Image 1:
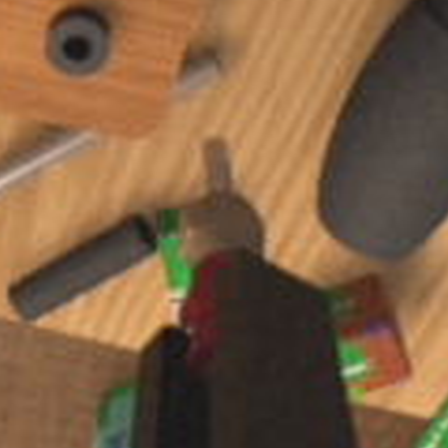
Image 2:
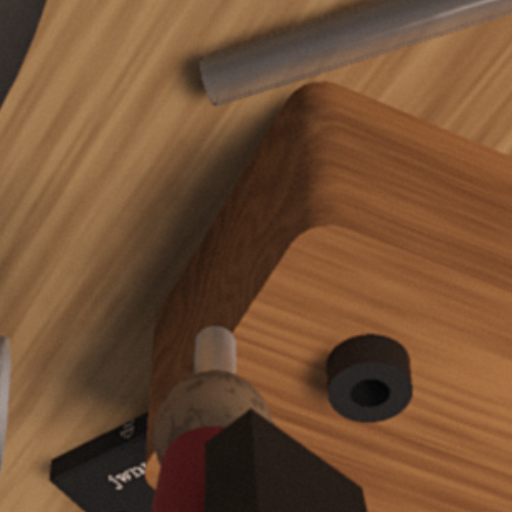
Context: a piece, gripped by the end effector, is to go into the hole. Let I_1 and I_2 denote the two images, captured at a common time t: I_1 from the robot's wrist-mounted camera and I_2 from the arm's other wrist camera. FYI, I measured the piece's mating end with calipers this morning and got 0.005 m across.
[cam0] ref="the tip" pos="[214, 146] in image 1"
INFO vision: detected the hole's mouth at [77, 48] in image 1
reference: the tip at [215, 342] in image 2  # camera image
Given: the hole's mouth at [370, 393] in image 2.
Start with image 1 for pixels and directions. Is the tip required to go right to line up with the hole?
No
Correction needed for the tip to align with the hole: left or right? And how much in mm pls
24 mm left
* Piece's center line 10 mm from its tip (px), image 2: [214, 385]
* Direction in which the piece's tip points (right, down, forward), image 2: [0.03, -0.54, 0.84]
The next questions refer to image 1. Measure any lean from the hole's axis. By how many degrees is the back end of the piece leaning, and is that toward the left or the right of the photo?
2°, toward the right.
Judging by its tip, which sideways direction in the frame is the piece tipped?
Left
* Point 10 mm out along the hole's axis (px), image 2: [374, 447]
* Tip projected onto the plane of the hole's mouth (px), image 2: [216, 289]
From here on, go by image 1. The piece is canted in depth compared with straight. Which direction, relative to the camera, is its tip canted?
Toward the camera
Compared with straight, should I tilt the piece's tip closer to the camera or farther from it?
Farther from the camera.
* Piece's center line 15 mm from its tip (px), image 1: [221, 212]
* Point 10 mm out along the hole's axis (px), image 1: [73, 76]
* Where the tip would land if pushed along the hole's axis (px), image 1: [211, 116]
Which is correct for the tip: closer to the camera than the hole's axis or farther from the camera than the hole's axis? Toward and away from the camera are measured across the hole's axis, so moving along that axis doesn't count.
Farther
